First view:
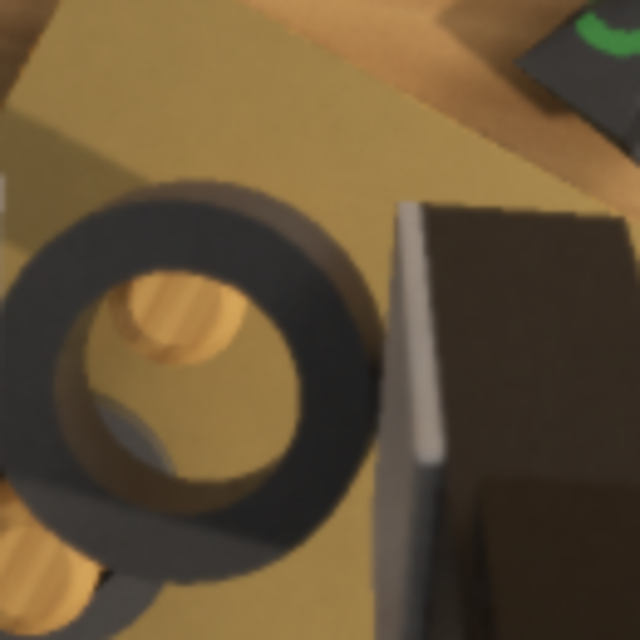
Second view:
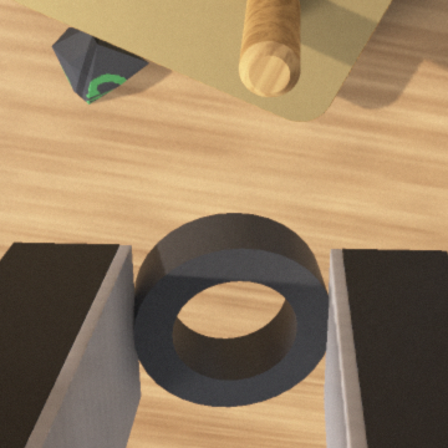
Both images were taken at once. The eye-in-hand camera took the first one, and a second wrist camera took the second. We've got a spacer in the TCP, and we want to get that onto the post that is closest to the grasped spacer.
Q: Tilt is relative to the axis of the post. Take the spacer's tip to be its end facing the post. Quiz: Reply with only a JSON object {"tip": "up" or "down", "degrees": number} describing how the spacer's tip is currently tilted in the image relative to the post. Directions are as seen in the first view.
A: {"tip": "up", "degrees": 5.7}
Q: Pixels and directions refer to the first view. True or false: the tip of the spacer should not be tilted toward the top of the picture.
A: True
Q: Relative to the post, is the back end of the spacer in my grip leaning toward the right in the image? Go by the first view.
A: No
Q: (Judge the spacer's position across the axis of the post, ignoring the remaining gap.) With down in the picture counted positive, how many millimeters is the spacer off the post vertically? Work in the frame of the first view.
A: -1.0 mm
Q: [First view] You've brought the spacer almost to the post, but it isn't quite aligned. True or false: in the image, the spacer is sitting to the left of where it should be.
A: False
